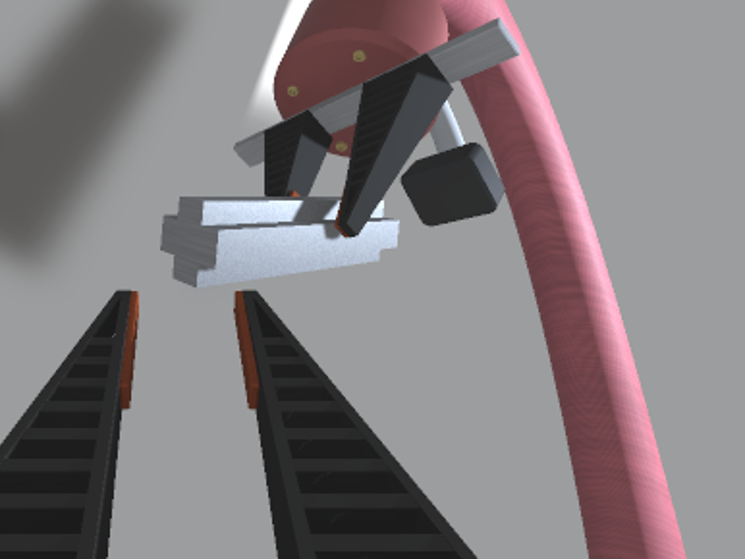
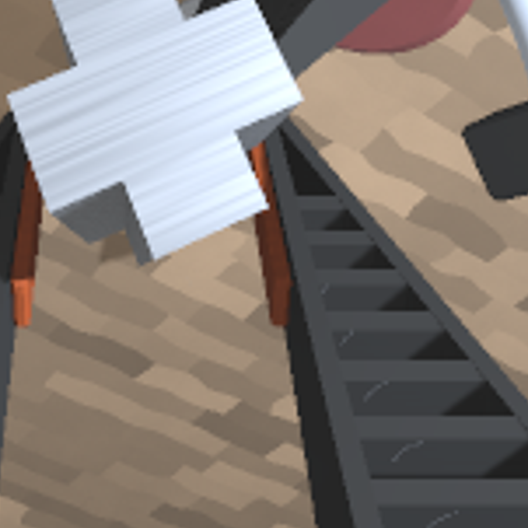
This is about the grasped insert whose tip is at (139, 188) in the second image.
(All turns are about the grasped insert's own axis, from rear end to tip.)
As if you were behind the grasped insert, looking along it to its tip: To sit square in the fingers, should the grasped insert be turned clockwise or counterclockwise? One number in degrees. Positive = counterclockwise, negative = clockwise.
-23

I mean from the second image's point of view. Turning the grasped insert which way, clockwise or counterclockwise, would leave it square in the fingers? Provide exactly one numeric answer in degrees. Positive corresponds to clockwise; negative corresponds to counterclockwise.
+23

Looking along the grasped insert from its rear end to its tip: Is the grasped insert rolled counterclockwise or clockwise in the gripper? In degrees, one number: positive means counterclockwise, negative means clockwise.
+23
